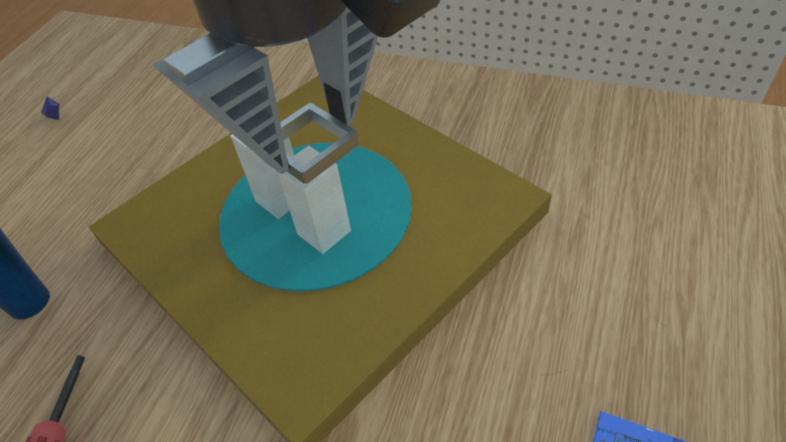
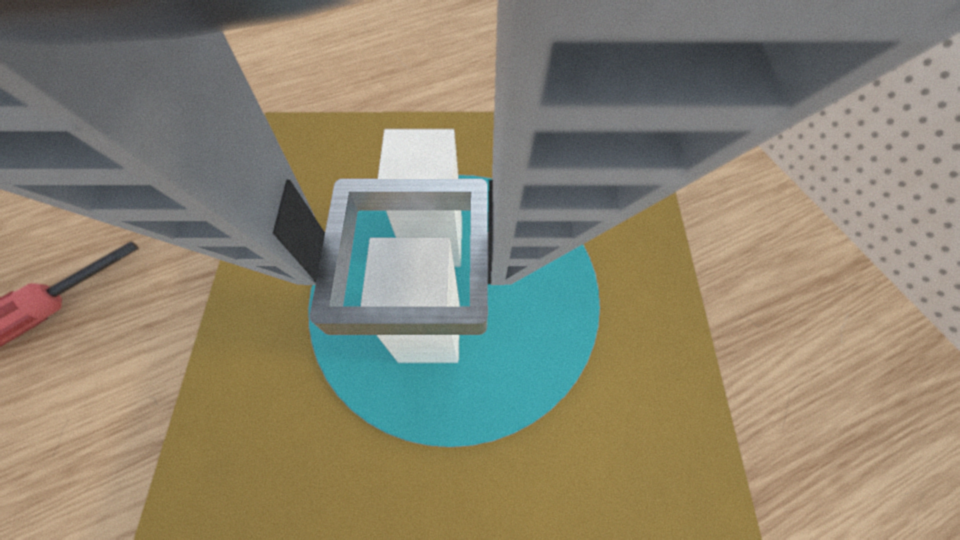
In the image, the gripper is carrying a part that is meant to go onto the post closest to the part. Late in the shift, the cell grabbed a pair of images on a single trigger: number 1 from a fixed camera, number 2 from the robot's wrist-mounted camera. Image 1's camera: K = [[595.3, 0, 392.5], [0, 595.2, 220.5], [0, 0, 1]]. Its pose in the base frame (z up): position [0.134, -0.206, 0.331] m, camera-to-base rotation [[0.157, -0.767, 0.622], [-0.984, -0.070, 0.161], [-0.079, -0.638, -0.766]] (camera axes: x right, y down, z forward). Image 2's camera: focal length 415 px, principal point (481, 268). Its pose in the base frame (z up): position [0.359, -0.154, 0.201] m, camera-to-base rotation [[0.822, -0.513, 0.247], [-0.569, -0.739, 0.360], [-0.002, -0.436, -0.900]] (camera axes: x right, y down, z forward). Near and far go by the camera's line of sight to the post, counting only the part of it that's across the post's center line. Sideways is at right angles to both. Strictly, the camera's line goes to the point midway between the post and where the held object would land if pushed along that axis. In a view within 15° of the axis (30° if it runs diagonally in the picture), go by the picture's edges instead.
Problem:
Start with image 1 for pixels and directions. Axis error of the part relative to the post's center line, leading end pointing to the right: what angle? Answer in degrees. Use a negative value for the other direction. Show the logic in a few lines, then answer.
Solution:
Leading end at (309, 147)
10 mm back along its center line: (306, 134)
If it were straight, that would be at (306, 134)
The difference has a component of 0.0 px to the right
At about 1.78 px/mm, that's 0.0 / 1.78 = 0.0 mm
Its upper end leans asin(0.0 / 10) = 0° that way
Final answer: 0
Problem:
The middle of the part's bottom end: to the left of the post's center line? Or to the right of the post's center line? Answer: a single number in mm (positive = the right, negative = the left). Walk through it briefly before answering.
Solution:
Leading end at (309, 147), post at (306, 166)
Gap along the axis ≈ 14.2 mm
Pushed straight on, it lands at (314, 165)
Its miss has a component of 7.7 px to the right
Scale that way ≈ 1.69 px/mm
Offset = 7.7 / 1.69 = 4.6 mm
Final answer: 4.6
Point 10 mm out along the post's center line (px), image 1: (303, 154)
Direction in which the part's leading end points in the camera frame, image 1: [0.08, 0.64, 0.76]
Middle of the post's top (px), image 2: (406, 274)
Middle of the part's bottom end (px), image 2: (410, 261)
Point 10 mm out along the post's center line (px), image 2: (401, 259)
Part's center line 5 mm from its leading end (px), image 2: (407, 252)
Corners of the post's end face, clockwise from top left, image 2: (370, 237), (449, 237), (446, 313), (359, 313)
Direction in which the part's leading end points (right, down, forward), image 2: [0.00, 0.44, 0.90]
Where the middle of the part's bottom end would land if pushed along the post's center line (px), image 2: (417, 282)
